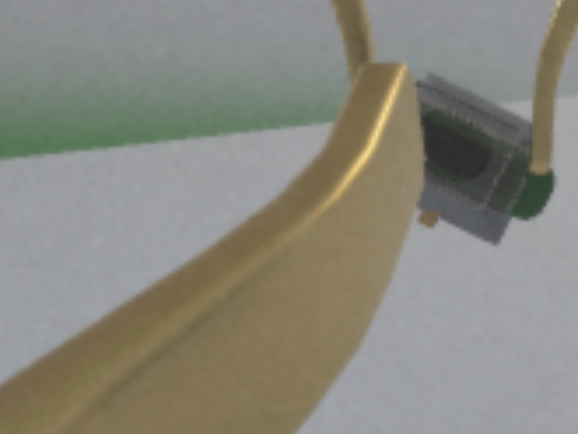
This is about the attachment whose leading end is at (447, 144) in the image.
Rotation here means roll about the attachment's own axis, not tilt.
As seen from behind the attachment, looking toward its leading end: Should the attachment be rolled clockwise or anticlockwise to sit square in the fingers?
Clockwise

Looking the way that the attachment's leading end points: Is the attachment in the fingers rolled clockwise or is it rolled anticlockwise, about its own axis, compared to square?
Anticlockwise
